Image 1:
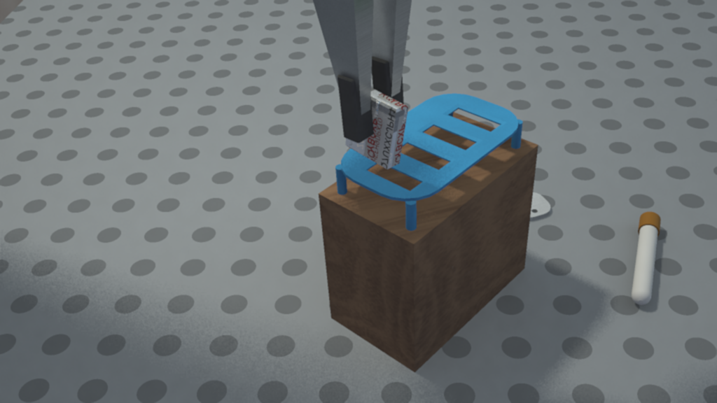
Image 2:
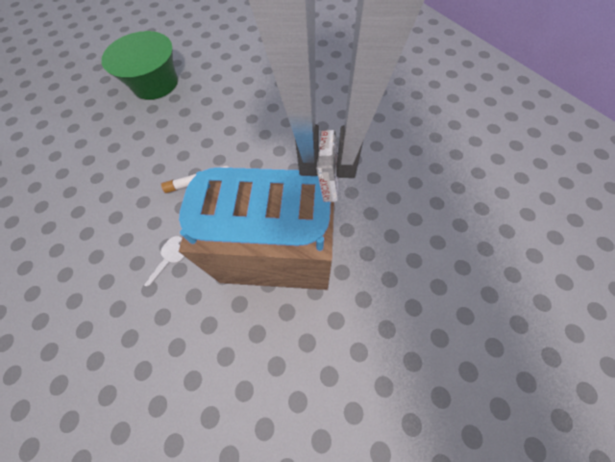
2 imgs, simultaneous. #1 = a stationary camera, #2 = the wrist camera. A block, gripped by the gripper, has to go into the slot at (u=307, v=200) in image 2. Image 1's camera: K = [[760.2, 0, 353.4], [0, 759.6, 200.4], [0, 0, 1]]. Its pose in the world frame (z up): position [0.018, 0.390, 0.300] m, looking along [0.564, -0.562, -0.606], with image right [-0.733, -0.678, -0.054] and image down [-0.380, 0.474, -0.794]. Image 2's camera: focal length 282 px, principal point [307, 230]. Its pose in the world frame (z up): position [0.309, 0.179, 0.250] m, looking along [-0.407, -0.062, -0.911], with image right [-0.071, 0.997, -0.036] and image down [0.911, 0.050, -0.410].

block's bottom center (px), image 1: [371, 155]
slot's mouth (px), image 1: [394, 174]
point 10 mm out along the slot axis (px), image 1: [393, 157]
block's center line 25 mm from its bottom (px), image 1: [378, 106]
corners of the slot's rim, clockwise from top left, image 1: [366, 168], [379, 159], [422, 180], [410, 189]
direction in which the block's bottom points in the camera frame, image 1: [-0.10, 0.82, 0.56]
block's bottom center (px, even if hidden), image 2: [331, 184]
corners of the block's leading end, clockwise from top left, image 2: [327, 169], [337, 168], [336, 201], [325, 201]
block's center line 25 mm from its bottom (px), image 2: [327, 154]
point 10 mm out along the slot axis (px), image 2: [306, 192]
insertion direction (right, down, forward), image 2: [0.04, 0.41, 0.91]
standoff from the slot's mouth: 19.3 mm
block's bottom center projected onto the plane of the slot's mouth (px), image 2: [330, 200]
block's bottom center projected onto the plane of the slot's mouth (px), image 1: [373, 189]

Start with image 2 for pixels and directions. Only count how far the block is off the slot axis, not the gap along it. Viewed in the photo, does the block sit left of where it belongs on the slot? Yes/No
No

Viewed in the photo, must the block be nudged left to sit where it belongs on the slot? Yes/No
Yes

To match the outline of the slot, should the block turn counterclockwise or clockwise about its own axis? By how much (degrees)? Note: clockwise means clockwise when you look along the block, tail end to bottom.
counterclockwise, 1°

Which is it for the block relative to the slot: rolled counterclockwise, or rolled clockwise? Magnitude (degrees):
clockwise, 1°

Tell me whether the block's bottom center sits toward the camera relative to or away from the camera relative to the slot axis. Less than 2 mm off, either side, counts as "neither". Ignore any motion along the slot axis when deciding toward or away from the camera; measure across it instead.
neither

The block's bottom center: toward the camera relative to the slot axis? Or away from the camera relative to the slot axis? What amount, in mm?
toward, 0.3 mm

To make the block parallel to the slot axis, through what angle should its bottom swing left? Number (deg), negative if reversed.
8

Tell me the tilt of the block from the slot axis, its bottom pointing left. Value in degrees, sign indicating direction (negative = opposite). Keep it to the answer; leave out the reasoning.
-8

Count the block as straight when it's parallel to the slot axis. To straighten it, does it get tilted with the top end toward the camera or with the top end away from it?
Top toward

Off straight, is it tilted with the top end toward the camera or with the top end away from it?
Top away
